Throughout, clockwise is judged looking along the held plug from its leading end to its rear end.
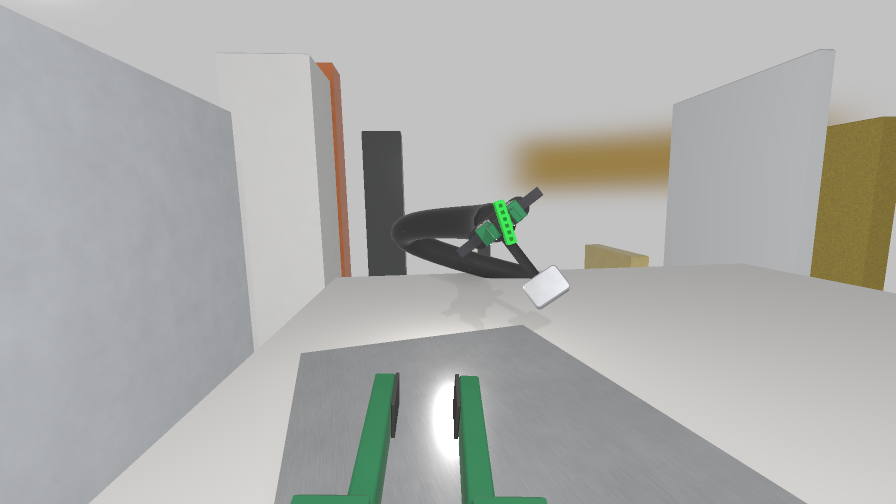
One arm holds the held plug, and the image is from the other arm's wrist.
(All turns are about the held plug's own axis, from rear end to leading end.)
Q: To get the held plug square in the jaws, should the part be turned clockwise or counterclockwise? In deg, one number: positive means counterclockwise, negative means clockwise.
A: +20
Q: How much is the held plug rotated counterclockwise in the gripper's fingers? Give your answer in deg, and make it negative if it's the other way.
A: -20
